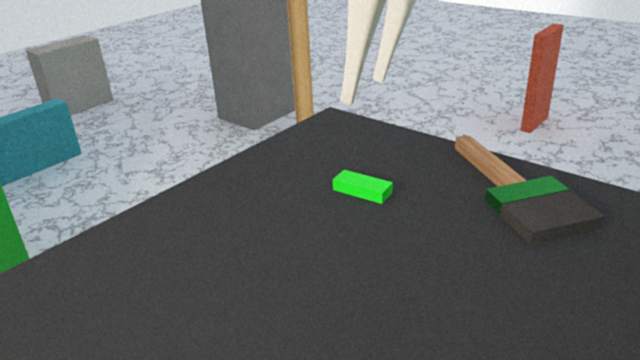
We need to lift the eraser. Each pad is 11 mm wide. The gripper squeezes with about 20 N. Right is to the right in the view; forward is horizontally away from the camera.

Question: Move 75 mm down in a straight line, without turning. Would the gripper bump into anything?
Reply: No.
